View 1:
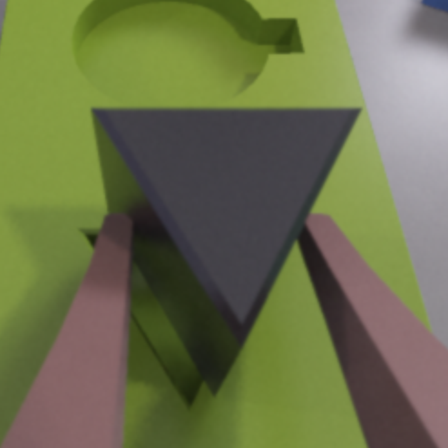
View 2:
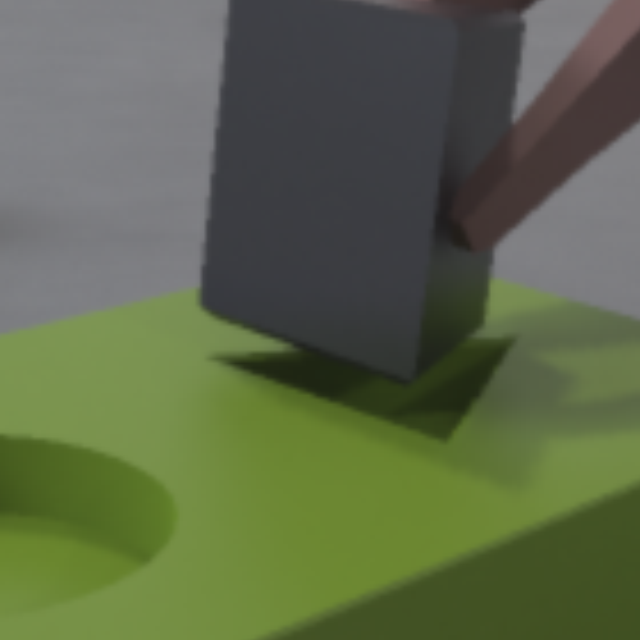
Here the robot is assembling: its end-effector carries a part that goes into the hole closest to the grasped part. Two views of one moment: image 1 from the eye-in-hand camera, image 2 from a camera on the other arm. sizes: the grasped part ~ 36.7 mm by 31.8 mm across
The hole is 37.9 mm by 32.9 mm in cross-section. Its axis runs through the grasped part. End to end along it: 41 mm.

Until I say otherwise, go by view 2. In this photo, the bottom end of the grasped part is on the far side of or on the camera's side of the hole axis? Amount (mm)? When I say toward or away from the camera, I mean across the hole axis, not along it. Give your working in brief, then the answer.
View 2: bottom at [364, 345], hole at [390, 375]
View 1: bottom at [208, 274], hole at [184, 281]
Let g be the gap along the axis, d the offset away from view 2's camera, and s the offset to the right in view 2
s ≈ -3.2 mm
In view 2 it looks 3.5 mm out along the axis: 0.95 g + 0.32 d = 3.5
In view 1 it looks 4.3 mm across the axis (right is positive): 0.78 d - 0.62 s = 4.3
Solving: g = 2.7 mm, d = 3.0 mm
Answer: far side, 3.0 mm
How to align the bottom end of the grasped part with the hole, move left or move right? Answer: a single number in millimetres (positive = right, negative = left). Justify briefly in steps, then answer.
Bottom at [364, 345], hole at [390, 375]
Gap along the axis ≈ 2.7 mm
Pushed straight in, it lands at [364, 367]
Its miss has a component of 26.4 px left
Scale that way ≈ 8.37 px/mm
Offset = 26.4 / 8.37 = 3.2 mm
Answer: +3.2
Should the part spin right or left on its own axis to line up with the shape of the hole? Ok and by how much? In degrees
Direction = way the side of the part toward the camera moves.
right, 1°
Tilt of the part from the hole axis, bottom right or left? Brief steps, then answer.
Bottom at [364, 345]
30 mm back along its center line: [395, 95]
If it were straight, that would be at [369, 97]
The difference has a component of 25.6 px right
At about 8.68 px/mm, that's 25.6 / 8.68 = 2.9 mm
Its rear end leans asin(2.9 / 30) = 6° that way, so its bottom points left
Answer: left
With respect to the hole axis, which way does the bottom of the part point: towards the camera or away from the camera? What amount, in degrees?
towards, 5°
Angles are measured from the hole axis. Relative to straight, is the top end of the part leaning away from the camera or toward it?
It leans 5 degrees away from the camera.
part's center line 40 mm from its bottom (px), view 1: [231, 175]
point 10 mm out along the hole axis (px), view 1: [186, 256]
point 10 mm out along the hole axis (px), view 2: [392, 295]
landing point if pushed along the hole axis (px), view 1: [207, 281]
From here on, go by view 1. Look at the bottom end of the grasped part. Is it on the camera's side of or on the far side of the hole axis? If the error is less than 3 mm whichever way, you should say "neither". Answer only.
neither
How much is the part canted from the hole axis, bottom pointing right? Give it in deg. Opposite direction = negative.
-1
